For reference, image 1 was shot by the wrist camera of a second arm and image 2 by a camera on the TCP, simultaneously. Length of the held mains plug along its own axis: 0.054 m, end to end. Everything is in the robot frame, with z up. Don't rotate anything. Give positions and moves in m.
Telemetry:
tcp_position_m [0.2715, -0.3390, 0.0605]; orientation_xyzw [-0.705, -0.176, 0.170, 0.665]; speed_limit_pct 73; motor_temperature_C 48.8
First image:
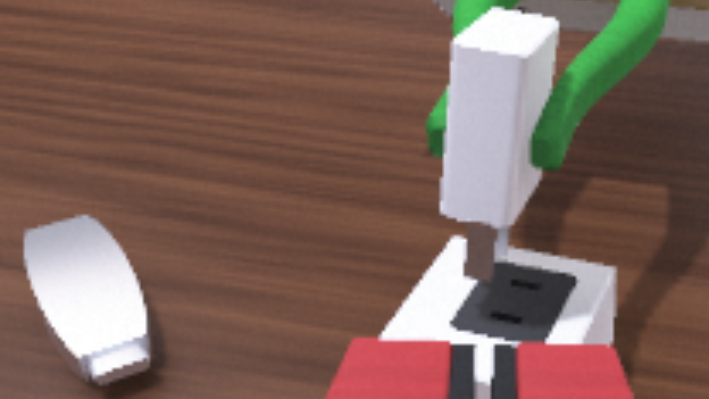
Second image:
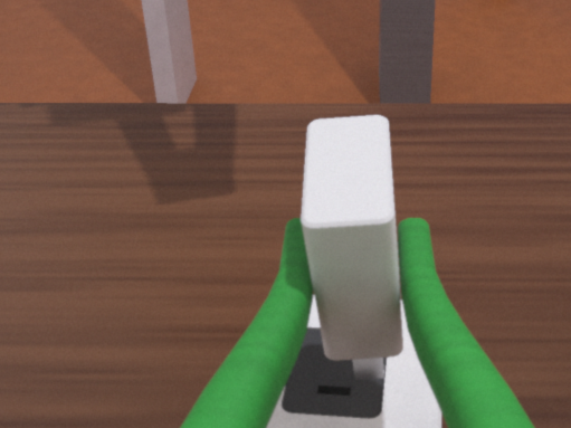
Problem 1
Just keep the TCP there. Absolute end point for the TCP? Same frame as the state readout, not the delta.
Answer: [0.2715, -0.3390, 0.0605]
